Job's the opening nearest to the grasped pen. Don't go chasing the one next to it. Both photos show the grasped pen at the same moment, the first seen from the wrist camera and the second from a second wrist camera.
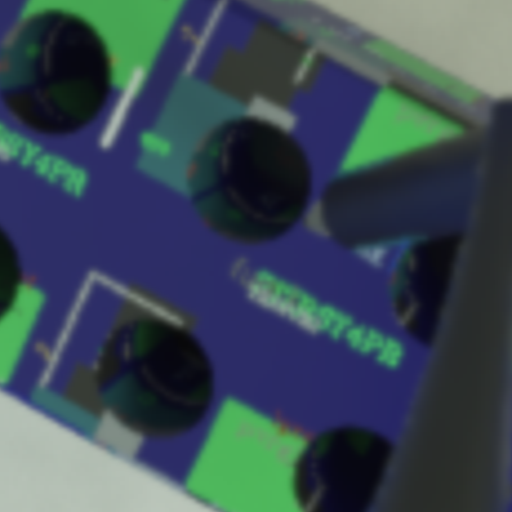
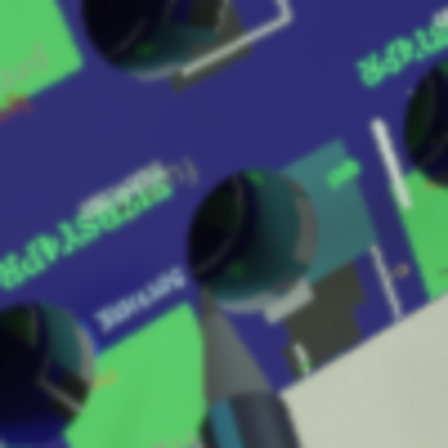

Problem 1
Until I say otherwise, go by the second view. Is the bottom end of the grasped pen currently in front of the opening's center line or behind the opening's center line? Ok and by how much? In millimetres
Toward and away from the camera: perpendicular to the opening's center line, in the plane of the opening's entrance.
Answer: In front, 6.6 mm
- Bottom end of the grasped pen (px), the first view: (305, 223)
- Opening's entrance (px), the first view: (249, 180)
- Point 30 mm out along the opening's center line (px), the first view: (193, 211)
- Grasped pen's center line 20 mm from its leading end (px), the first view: (359, 209)
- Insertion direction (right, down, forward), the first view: [-0.01, -0.12, 0.99]
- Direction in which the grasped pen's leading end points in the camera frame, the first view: [-0.53, 0.12, 0.84]
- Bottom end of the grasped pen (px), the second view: (203, 292)
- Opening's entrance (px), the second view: (253, 240)
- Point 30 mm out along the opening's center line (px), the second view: (381, 294)
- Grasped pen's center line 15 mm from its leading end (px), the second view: (233, 388)
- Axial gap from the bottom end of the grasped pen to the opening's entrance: 6.2 mm
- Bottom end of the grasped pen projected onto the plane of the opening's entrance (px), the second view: (181, 281)
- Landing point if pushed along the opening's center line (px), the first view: (314, 216)
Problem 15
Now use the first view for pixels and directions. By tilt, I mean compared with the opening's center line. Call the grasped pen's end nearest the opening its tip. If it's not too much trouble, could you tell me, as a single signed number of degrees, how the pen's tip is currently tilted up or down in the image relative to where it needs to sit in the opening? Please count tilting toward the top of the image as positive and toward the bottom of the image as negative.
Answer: -12°
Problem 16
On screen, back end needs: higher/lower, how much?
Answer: Lower, 12°
